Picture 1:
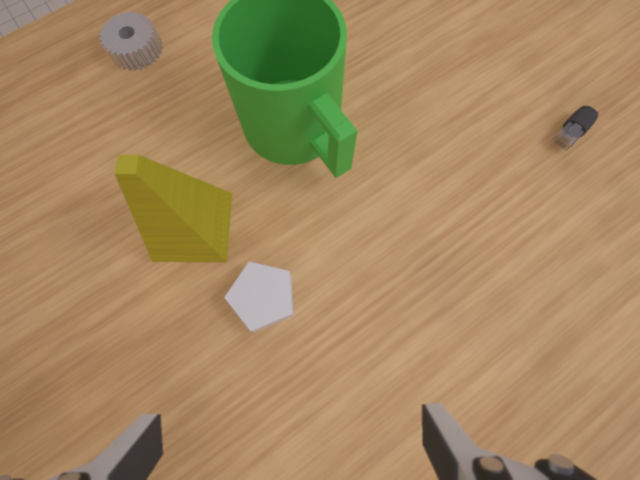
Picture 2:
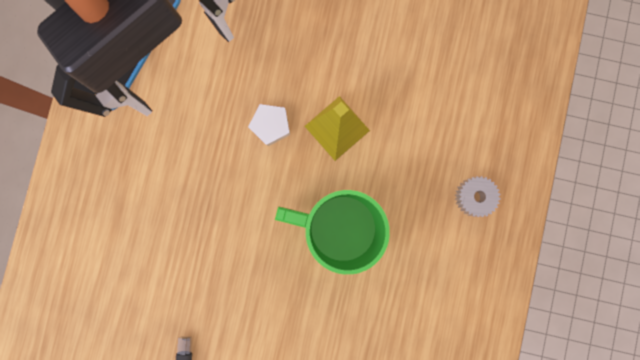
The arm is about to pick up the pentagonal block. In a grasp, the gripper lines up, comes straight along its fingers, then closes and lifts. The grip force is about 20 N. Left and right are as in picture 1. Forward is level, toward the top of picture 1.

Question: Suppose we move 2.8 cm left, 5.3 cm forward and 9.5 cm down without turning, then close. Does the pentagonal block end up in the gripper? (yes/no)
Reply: yes

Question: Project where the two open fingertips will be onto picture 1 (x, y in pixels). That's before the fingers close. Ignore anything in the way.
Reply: (193, 298) and (325, 293)
